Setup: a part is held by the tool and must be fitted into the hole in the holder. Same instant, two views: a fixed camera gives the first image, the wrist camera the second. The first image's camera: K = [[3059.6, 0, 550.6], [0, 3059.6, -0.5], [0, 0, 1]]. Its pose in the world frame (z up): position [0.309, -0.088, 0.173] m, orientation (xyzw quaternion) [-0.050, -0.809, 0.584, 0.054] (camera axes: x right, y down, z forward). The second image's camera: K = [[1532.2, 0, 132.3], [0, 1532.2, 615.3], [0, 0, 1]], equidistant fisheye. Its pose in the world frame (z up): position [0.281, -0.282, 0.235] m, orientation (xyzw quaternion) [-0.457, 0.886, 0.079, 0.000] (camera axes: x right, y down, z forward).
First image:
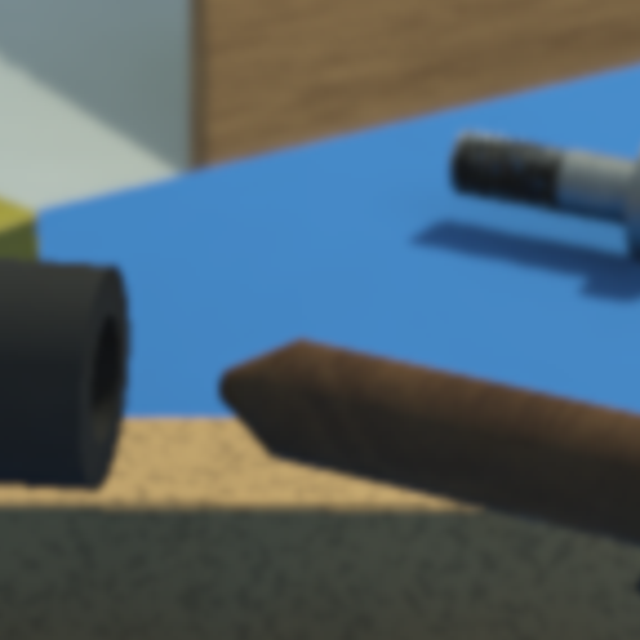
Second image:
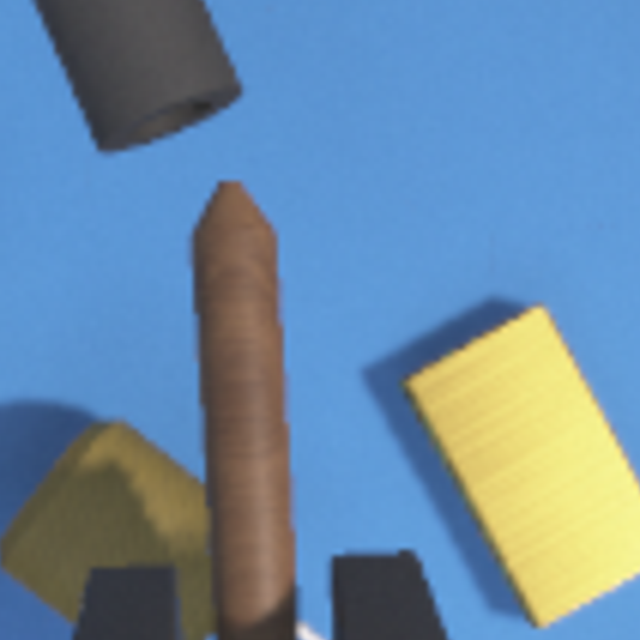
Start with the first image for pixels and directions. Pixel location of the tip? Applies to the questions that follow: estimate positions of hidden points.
(225, 384)
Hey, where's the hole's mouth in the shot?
(105, 378)
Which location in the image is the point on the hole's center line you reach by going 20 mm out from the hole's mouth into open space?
(378, 395)
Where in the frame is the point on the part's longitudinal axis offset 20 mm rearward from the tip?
(470, 440)
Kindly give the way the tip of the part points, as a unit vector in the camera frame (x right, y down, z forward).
[-0.91, -0.16, 0.37]
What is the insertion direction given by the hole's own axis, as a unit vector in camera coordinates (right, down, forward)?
[-1.00, -0.05, 0.07]
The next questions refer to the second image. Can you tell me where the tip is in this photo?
(229, 182)
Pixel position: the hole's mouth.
(170, 120)
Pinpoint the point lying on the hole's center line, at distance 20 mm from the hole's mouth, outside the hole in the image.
(245, 296)
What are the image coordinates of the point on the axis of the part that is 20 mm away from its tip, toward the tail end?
(241, 372)
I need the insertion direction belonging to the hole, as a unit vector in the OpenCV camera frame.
[-0.38, -0.92, -0.10]
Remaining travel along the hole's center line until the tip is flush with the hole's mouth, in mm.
8.2 mm
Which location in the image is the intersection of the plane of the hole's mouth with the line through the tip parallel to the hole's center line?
(198, 112)
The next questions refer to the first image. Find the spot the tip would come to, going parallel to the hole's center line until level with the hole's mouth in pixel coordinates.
(115, 377)
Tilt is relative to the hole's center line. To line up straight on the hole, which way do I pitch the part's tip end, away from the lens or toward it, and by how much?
Toward the lens, 17°
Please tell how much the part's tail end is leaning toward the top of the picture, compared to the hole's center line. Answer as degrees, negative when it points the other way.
-8
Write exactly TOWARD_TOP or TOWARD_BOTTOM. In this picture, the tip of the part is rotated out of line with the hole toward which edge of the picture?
TOWARD_TOP
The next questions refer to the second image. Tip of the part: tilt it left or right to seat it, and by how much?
Left by 19°
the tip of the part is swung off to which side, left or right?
right
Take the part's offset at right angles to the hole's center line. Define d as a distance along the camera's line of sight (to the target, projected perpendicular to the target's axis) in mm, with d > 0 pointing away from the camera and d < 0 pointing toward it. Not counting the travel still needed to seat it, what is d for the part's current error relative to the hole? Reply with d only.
1.5
